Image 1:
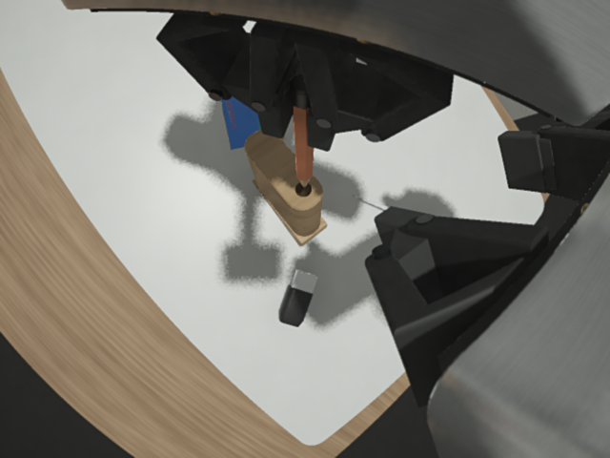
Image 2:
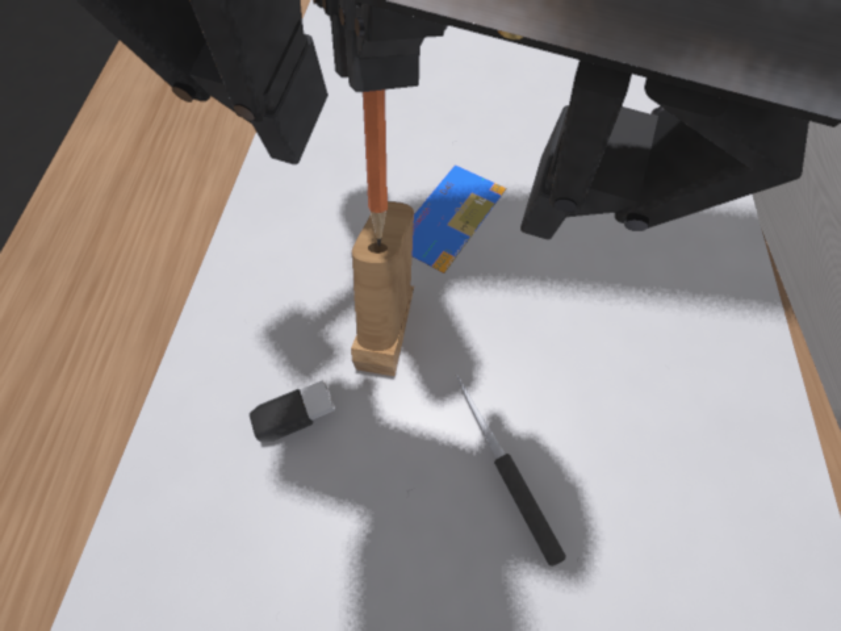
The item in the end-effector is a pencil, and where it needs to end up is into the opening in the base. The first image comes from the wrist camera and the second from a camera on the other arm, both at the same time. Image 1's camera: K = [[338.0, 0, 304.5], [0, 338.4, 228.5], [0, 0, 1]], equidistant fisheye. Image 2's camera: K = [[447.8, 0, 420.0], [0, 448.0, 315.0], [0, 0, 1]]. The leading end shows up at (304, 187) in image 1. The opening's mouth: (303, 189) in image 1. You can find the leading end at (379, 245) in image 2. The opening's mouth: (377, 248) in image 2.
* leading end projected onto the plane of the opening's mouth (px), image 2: (379, 248)
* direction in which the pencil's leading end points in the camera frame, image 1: [0.00, 0.24, 0.97]

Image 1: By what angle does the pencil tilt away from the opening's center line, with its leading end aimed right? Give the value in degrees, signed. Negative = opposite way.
-1

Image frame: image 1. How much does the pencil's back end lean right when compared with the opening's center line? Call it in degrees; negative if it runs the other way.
1
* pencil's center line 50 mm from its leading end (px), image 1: (304, 146)
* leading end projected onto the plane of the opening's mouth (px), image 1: (304, 188)
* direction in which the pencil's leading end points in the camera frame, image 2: [-0.03, 0.73, 0.68]

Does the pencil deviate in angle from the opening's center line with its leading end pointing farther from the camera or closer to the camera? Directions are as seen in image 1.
farther

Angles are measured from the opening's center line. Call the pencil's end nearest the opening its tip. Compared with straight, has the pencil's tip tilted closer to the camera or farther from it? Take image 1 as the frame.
Farther from the camera.

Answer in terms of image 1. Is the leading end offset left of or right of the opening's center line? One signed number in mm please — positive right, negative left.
0.6
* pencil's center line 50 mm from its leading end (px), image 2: (375, 142)
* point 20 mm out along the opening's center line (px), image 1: (302, 174)

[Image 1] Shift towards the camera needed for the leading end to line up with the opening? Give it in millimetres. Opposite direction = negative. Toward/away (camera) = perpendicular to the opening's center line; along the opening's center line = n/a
0.6
